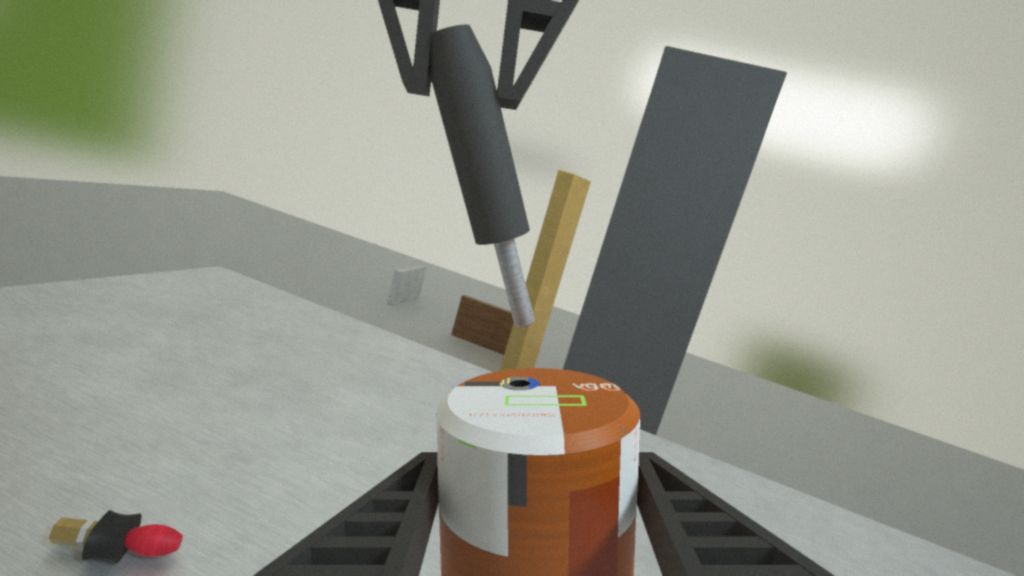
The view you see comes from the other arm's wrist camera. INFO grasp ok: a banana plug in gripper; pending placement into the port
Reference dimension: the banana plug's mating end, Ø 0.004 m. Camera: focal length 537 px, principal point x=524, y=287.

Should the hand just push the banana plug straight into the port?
No. Tilt the banana plug's rear end 13° to the right and 8° further from the camera, pivoting on its tip. Shift the banana plug 1.1 mm to the left. Then guide it straight in.

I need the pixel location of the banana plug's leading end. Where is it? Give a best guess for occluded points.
x=525, y=324

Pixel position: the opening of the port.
x=519, y=383

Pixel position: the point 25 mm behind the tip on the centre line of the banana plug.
x=493, y=199

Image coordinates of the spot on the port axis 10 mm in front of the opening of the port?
x=519, y=334

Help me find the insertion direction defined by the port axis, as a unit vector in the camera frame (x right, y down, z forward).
[0.00, 0.99, 0.17]

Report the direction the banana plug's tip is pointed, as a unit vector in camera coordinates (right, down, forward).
[0.23, 0.93, 0.29]

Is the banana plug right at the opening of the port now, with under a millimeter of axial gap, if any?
No

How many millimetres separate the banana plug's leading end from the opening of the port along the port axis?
11.9 mm

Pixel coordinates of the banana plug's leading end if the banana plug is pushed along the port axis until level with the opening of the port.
x=525, y=382

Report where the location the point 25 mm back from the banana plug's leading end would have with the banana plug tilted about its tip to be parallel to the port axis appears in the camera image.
x=525, y=194
